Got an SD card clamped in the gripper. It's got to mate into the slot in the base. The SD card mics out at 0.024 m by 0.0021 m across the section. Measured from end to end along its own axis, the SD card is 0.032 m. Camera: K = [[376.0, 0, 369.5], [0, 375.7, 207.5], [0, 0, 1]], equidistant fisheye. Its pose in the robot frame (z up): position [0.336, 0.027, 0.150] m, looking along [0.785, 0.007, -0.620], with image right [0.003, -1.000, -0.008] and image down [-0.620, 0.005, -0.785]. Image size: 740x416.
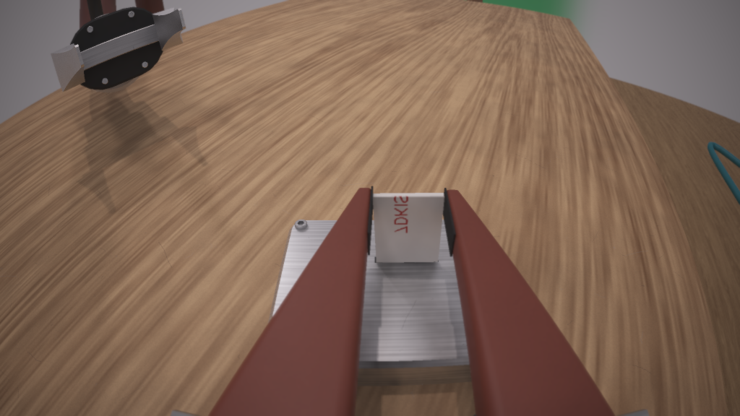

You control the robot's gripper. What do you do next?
Swing the SD card's top 2 deg right, pivoting on its lower end. Roll it 3 deg counterclockwise, as seen from its top. Shift the SD card 1.3 mm farther from the camera. Then push it straight in.
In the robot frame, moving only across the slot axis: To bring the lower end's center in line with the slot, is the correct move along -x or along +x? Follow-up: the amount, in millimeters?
+x, 1.3 mm
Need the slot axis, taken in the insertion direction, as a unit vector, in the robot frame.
[0.00, 0.00, -1.00]
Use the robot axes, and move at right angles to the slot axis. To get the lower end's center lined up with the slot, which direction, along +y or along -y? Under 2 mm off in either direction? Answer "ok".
ok
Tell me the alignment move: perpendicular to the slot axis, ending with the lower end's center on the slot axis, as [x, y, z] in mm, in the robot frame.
[1.3, 0.1, 0.0]
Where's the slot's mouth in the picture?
(406, 259)
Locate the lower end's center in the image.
(407, 260)
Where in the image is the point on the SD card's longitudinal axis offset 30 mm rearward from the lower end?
(408, 199)
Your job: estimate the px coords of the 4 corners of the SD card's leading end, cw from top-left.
(376, 258), (437, 258), (437, 262), (376, 262)
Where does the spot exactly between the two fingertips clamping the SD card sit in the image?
(408, 197)
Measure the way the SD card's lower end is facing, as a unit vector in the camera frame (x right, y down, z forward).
[0.05, 0.78, 0.62]
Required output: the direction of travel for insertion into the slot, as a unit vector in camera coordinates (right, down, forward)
[0.01, 0.78, 0.62]
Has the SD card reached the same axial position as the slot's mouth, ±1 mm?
Yes
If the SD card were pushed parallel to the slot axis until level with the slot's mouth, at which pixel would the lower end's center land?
(407, 261)
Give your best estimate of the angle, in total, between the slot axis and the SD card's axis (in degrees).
2 deg
